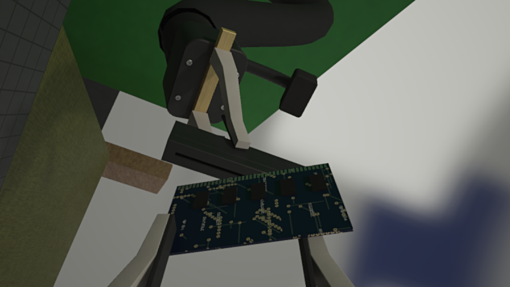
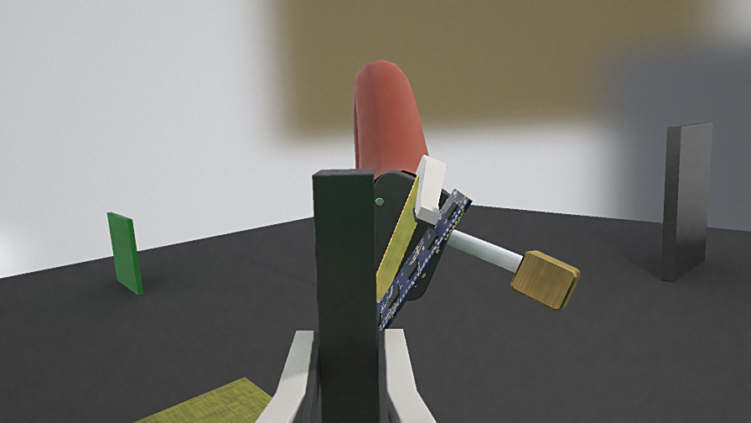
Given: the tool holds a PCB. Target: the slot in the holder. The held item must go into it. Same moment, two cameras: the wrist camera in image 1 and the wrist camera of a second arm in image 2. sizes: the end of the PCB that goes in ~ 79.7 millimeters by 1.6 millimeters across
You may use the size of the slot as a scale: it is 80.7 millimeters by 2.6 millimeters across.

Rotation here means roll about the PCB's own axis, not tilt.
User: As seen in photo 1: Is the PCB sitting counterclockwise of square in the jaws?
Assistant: Yes

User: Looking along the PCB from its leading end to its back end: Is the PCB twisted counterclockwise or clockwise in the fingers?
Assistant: Clockwise

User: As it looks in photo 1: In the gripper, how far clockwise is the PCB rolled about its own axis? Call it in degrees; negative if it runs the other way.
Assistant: -10

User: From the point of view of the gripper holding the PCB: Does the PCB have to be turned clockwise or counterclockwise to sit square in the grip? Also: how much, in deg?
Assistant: Clockwise, 10°

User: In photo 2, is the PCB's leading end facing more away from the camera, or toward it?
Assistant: Toward
